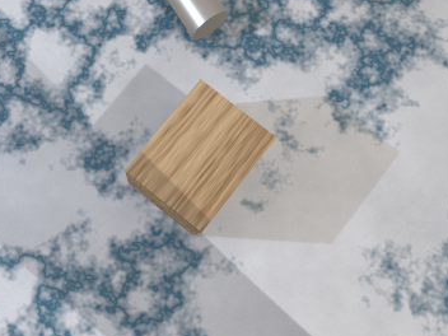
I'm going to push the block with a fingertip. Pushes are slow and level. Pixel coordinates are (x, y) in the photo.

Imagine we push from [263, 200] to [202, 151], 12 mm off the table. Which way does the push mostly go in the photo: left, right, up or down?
left

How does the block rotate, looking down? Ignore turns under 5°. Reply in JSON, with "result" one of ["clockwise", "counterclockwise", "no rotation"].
{"result": "counterclockwise"}
